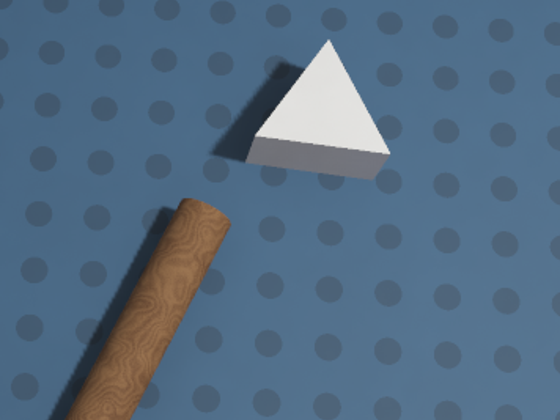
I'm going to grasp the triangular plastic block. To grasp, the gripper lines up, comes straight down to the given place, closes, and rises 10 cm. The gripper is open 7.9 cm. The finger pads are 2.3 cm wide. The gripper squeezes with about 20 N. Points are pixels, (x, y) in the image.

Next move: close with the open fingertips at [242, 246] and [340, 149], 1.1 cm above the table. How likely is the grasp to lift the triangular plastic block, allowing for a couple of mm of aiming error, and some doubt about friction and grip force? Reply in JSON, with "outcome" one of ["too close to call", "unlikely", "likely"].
{"outcome": "unlikely"}
